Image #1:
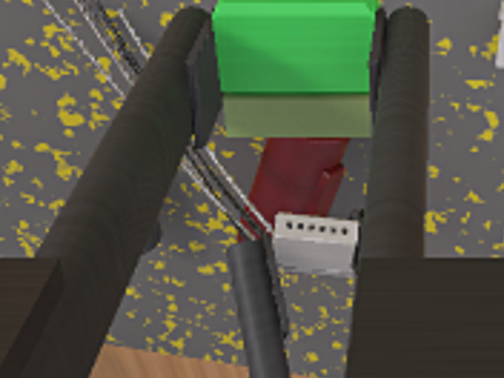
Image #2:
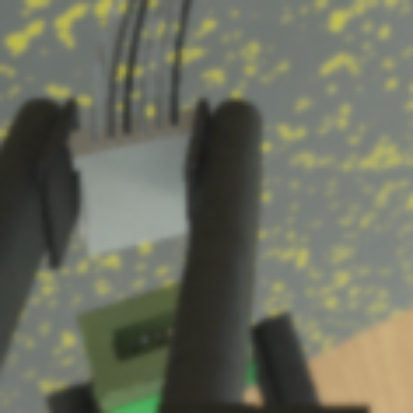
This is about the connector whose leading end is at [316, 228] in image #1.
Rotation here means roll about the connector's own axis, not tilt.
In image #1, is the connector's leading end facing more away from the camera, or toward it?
Toward
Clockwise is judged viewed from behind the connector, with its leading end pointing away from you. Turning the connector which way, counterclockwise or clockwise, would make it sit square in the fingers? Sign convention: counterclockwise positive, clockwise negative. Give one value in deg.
-21
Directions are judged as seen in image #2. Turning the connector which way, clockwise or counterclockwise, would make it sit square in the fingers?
Clockwise
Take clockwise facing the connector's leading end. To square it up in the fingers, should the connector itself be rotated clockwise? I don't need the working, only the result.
No
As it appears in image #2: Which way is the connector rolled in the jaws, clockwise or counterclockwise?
Counterclockwise
